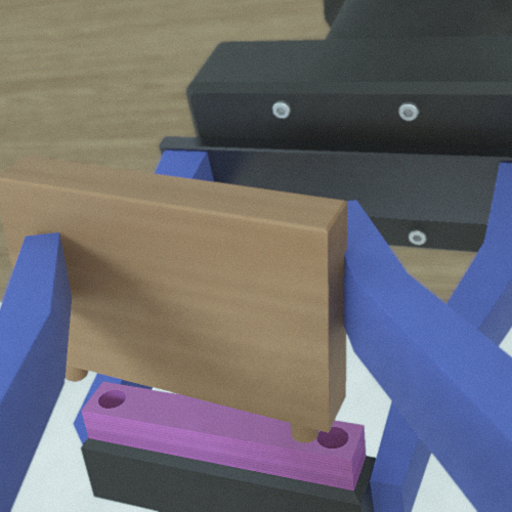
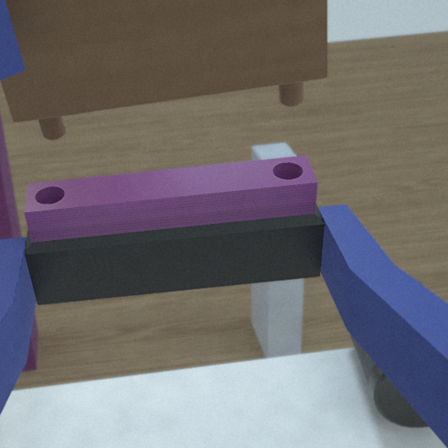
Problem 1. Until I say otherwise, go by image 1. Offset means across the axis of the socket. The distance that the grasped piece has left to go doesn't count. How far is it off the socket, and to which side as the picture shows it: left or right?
5.4 mm to the left
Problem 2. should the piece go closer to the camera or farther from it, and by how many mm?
farther from the camera, 5.8 mm
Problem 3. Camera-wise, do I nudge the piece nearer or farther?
farther
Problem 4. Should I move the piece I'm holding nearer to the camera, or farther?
I should move it farther.
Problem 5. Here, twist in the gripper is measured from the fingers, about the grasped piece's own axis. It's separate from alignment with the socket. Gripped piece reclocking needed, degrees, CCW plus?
+30°
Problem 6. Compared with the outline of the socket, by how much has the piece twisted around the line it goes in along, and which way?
Clockwise, 3°.
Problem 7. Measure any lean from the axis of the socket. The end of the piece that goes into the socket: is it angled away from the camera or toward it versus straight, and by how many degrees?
Away from the camera, 2°
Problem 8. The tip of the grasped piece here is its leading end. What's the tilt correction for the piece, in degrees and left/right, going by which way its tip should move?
3° right
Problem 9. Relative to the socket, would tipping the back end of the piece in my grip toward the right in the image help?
No
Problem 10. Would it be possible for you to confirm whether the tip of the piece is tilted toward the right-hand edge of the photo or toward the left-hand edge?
It is tilted toward the left-hand edge.
